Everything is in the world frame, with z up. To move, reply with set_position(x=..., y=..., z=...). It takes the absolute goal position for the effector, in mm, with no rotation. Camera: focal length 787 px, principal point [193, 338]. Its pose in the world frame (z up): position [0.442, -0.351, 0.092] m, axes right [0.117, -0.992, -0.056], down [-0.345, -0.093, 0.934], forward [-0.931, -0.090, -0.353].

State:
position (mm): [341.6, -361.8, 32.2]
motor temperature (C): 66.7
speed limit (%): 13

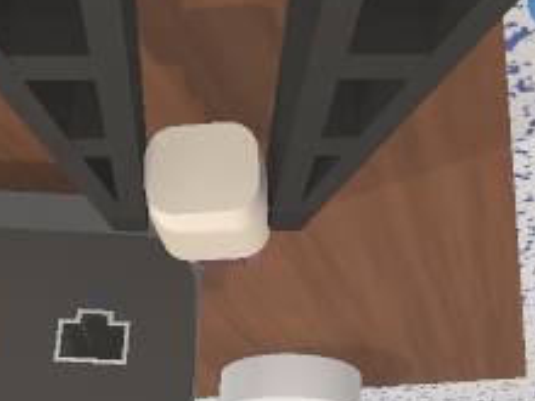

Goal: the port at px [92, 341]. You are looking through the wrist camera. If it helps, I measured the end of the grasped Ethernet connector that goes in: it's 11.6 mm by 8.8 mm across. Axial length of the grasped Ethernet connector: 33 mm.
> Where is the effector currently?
[341.6, -361.8, 32.2]
